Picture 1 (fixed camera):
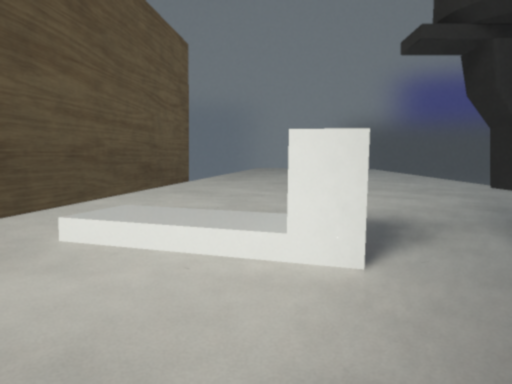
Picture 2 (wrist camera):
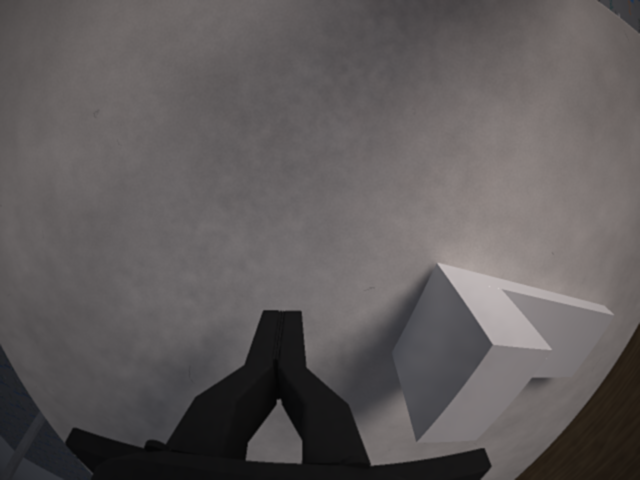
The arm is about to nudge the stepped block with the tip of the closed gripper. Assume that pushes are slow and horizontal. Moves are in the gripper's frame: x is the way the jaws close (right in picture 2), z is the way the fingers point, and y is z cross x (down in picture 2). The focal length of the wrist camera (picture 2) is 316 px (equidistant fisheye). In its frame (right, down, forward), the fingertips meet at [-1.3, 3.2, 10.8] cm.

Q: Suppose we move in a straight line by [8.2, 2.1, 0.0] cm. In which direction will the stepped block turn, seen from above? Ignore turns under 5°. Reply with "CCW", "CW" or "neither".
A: neither

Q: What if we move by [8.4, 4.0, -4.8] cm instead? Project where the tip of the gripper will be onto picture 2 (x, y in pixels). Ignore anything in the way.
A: [506, 473]

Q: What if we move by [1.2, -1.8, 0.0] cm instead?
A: [318, 289]

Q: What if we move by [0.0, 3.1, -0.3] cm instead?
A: [287, 393]
